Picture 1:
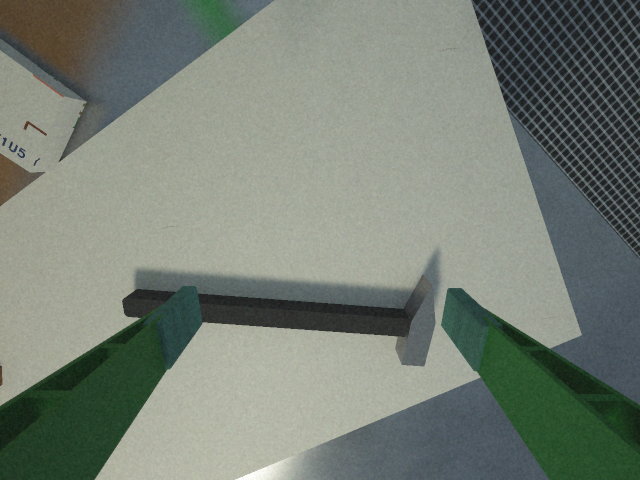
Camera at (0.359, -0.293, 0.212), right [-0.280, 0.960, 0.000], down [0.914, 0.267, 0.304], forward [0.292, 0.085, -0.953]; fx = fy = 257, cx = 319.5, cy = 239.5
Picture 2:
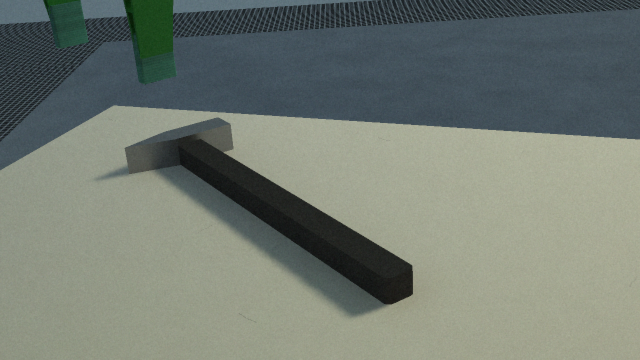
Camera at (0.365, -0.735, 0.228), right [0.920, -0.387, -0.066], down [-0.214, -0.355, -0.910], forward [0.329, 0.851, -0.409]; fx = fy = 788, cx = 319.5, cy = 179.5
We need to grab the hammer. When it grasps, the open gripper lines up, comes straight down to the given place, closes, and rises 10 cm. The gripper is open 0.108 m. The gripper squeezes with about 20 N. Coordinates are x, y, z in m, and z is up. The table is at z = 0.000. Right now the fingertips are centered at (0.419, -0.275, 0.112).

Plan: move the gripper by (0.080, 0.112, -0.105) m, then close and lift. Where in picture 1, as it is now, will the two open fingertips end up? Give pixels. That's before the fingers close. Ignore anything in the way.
(353, 344) and (466, 345)

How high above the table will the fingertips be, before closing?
0.007 m

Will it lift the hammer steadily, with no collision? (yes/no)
yes

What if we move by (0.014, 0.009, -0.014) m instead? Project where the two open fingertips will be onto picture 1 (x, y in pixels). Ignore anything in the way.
(225, 318) and (435, 320)

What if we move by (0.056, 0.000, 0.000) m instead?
(184, 398) and (397, 399)

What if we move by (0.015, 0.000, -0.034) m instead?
(222, 294) and (406, 296)

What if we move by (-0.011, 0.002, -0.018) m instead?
(223, 267) and (440, 269)
